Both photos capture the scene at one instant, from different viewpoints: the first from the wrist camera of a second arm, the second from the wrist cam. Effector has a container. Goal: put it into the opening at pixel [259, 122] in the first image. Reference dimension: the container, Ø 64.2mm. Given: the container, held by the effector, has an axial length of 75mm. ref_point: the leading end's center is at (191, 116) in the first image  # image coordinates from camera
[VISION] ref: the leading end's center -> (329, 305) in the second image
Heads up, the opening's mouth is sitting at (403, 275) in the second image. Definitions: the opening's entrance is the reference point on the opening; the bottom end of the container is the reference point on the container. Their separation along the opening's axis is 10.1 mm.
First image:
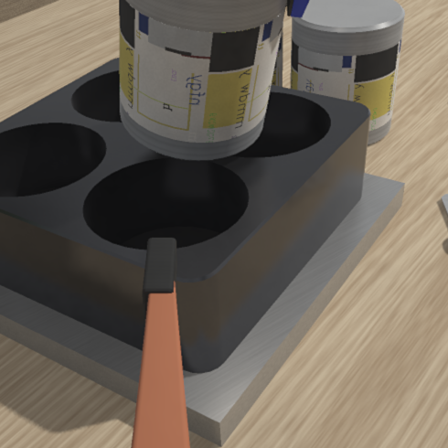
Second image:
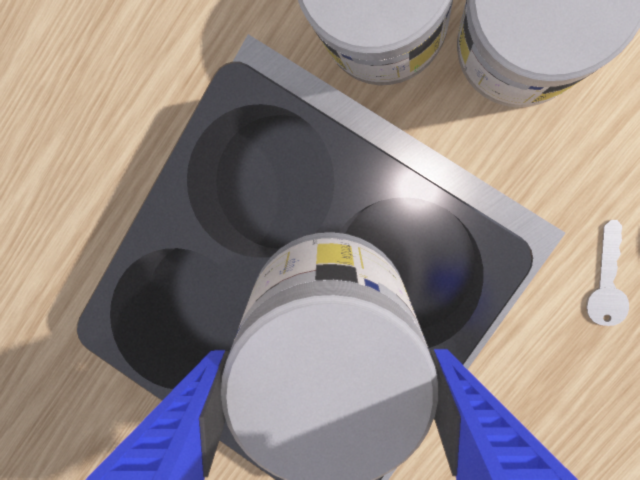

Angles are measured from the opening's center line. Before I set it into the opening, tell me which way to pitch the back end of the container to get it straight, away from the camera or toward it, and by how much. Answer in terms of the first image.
Away from the camera by 10°

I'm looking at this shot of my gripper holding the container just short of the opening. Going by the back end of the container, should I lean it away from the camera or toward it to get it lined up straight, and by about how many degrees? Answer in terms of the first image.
Away from the camera, 10°

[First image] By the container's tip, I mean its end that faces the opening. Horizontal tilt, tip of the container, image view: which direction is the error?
Left

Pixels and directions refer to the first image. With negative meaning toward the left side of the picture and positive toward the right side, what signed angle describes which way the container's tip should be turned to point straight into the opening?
+9°

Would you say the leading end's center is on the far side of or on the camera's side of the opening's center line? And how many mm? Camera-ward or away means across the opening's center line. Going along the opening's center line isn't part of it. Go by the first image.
11.2 mm to the camera's side

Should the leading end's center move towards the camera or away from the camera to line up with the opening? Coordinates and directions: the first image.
Away

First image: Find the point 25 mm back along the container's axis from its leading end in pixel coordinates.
(196, 67)

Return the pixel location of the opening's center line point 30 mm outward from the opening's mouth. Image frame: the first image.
(258, 59)

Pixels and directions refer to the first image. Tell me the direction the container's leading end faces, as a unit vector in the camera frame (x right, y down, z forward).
[-0.09, 0.64, 0.76]

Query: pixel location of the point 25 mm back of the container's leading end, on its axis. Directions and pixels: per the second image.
(329, 330)

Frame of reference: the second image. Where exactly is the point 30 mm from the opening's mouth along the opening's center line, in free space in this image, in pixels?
(401, 287)

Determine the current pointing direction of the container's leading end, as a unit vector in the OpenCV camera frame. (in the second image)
[0.00, -0.27, 0.96]

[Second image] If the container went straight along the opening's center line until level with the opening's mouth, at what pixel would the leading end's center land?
(332, 300)

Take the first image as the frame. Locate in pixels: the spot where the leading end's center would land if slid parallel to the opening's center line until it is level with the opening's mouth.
(193, 137)

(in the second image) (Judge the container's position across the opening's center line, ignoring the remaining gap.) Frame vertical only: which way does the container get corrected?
Toward the top

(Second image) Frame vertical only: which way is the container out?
Toward the bottom
